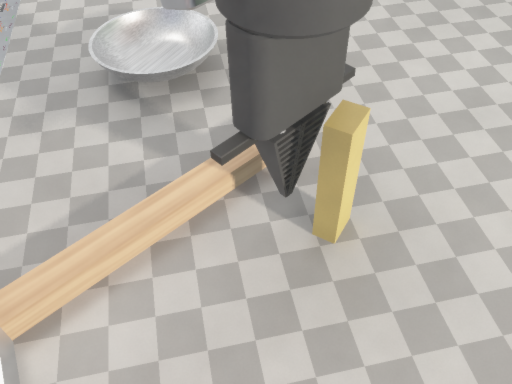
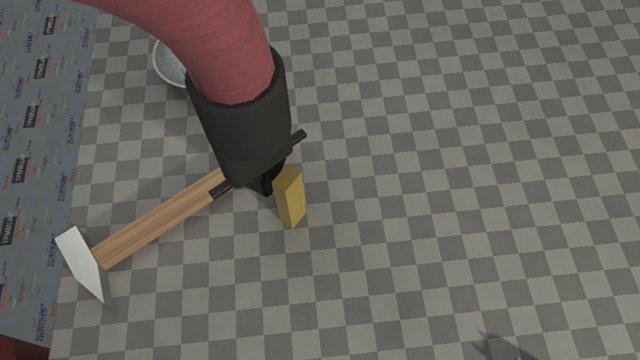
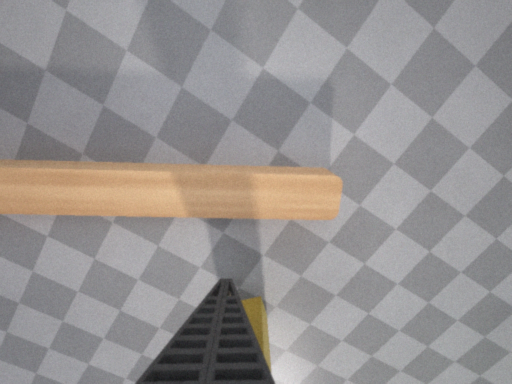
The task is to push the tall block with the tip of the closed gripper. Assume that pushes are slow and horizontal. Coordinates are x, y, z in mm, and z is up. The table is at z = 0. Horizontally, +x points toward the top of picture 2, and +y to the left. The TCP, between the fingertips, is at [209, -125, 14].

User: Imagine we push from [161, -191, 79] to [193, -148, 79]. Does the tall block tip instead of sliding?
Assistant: Yes
